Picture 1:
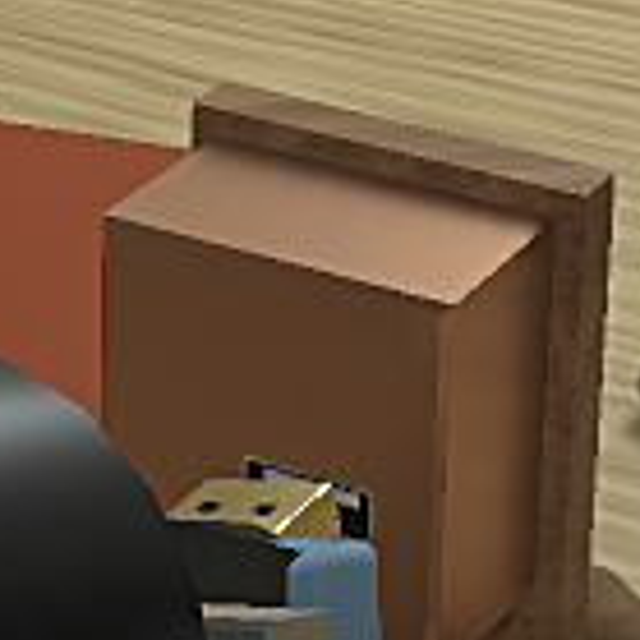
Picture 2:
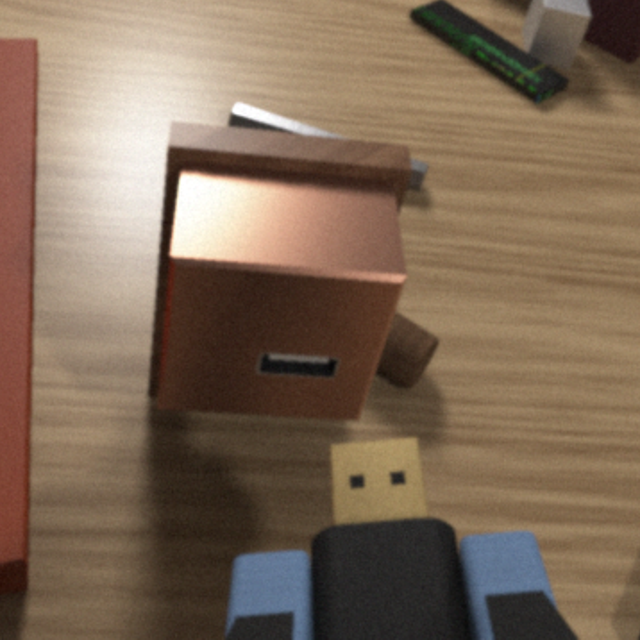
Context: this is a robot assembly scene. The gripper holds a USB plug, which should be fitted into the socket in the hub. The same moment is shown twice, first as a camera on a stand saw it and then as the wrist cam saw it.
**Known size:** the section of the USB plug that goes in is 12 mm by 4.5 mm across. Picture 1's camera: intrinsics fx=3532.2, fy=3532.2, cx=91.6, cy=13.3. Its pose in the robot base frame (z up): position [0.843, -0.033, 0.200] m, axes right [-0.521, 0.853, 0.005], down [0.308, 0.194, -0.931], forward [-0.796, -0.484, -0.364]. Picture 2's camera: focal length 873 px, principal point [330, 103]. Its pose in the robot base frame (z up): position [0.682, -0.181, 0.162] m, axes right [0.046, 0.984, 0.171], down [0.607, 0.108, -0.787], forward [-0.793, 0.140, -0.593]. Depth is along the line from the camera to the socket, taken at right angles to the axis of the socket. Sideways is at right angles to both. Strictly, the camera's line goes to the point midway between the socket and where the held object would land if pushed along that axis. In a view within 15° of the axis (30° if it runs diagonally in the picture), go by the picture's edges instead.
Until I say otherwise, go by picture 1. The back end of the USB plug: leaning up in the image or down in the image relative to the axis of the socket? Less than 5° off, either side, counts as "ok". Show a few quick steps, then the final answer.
Tip at [275, 504]
10 mm back along its center line: [215, 557]
If it were straight, that would be at [215, 557]
The difference has a component of 0.0 px down in the image
At about 12.61 px/mm, that's 0.0 / 12.61 = 0.0 mm
Its back end leans asin(0.0 / 10) = 0° that way
=> ok
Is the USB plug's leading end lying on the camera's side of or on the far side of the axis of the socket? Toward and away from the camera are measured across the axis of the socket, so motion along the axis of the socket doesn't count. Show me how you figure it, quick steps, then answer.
Picture 1: tip at [275, 504], socket at [306, 500]
Picture 2: tip at [374, 448], socket at [298, 365]
Let g be the gap along the axis, d the offset away from picture 1's camera, and s the offset downward in picture 1
s ≈ -1.5 mm
In picture 1 it looks 2.2 mm out along the axis: 0.63 g + 0.78 d = 2.2
In picture 2 it looks 10.2 mm across the axis (right is positive): -0.75 d + 0.66 s = 10.2
Solving: g = 22.0 mm, d = -14.9 mm
=> Camera's side
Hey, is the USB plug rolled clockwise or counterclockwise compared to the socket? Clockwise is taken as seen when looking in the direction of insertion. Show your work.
Across its tip, its midline runs from [269, 479] to [280, 529]
Matched to the socket, that would run from [276, 480] to [274, 528]
So it's rolled about 15° counterclockwise
=> Counterclockwise
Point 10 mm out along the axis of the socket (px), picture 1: [252, 548]
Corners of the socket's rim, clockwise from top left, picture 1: [246, 458], [369, 494], [367, 543], [245, 506]
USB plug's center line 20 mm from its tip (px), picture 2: [389, 605]
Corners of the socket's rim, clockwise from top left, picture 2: [262, 353], [338, 359], [333, 377], [258, 372]
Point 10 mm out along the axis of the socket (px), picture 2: [299, 420]
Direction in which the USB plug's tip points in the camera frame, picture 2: [-0.05, -0.61, 0.79]
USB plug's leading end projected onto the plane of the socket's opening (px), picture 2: [362, 320]
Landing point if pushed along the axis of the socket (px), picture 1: [394, 400]
